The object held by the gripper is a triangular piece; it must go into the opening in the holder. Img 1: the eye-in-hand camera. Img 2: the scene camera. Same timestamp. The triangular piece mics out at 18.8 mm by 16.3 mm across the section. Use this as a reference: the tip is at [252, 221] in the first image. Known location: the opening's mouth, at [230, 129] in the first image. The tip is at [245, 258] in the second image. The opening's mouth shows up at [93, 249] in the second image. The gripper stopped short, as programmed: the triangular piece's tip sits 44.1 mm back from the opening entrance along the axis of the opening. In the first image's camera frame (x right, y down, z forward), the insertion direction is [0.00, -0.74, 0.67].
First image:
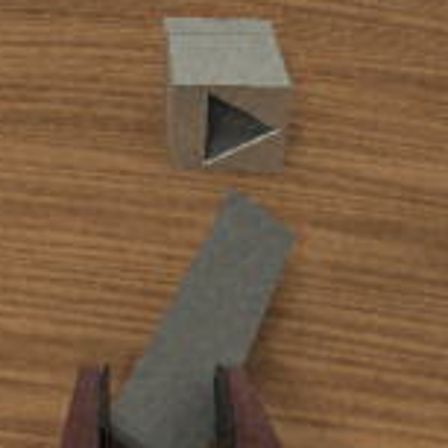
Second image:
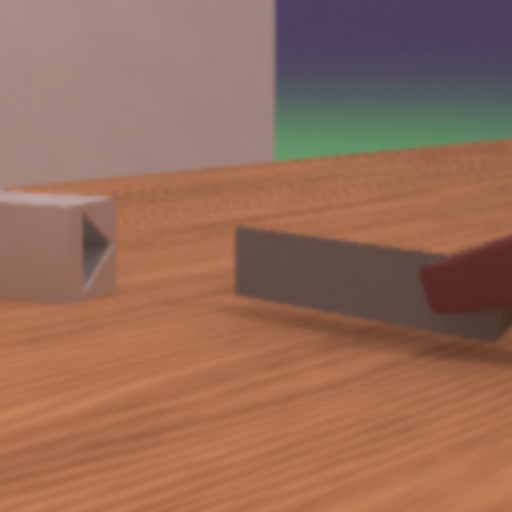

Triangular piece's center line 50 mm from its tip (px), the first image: [184, 363]
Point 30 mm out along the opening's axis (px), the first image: [242, 189]
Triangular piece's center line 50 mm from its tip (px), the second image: [408, 284]
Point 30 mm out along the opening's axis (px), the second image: [193, 257]
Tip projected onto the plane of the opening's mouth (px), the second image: [95, 247]
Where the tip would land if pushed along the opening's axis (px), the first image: [233, 127]
